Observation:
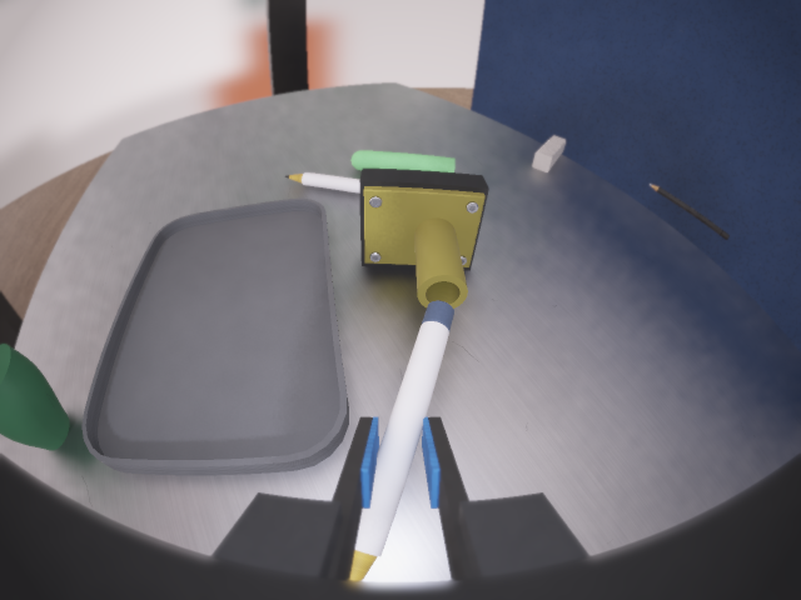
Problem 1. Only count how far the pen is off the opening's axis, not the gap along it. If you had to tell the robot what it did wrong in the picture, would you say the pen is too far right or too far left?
I'd say it's too far left.
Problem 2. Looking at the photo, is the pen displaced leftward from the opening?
Yes
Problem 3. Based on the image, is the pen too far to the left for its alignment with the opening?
Yes
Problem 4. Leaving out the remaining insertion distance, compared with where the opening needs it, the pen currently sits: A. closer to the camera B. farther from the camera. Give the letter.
A
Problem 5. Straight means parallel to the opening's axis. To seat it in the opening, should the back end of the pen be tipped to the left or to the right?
right
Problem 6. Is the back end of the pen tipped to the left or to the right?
left
